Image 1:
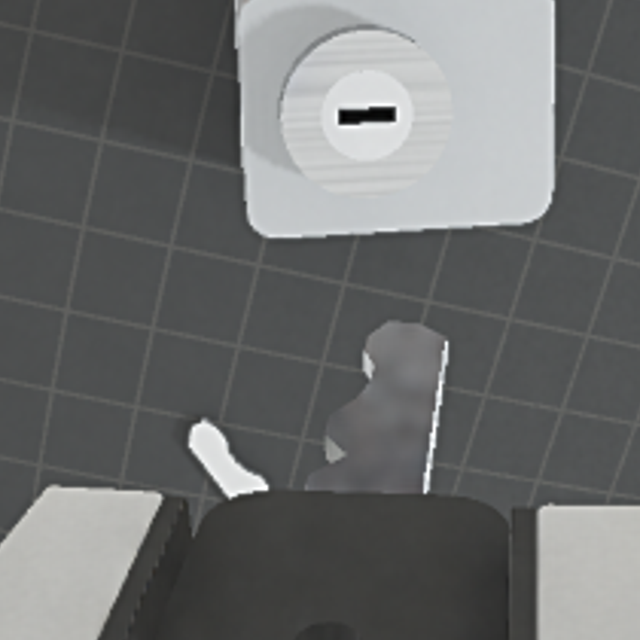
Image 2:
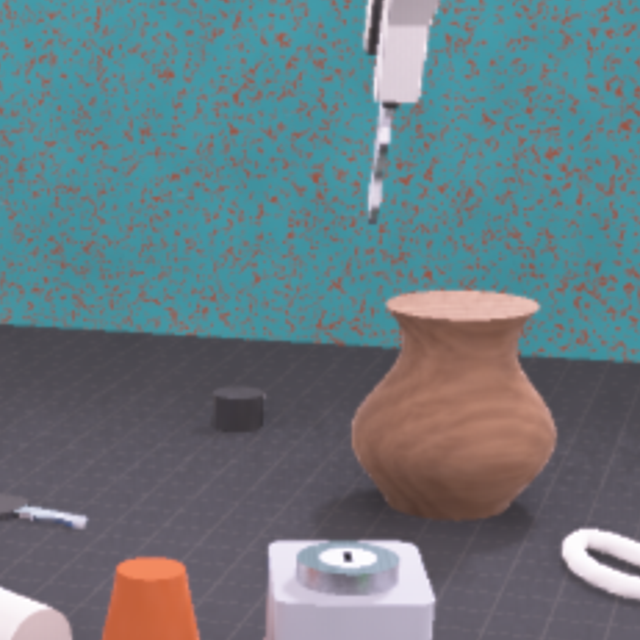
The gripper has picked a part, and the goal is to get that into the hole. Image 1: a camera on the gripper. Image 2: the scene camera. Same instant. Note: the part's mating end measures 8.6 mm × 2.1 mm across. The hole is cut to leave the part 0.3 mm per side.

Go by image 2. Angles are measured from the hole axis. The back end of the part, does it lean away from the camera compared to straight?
No
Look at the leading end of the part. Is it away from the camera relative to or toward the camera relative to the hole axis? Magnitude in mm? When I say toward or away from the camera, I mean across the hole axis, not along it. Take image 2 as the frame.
toward, 6.8 mm
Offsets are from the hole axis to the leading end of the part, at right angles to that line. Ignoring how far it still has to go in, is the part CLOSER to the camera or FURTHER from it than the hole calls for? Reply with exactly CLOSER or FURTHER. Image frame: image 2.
CLOSER
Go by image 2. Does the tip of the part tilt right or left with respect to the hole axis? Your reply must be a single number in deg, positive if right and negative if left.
-4
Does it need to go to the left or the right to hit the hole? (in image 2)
left
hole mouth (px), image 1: x=367, y=115
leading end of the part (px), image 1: x=402, y=332
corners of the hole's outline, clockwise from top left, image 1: x=338, y=108, x=395, y=106, x=396, y=122, x=338, y=125
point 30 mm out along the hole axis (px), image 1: x=392, y=162
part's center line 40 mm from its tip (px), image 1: x=344, y=592
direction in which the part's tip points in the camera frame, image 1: [0.03, -0.40, 0.92]
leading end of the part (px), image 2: x=372, y=222
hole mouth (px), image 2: x=347, y=557
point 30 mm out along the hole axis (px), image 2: x=353, y=447
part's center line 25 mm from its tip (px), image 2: x=384, y=120
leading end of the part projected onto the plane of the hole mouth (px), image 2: x=353, y=565
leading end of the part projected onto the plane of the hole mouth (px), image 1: x=324, y=123
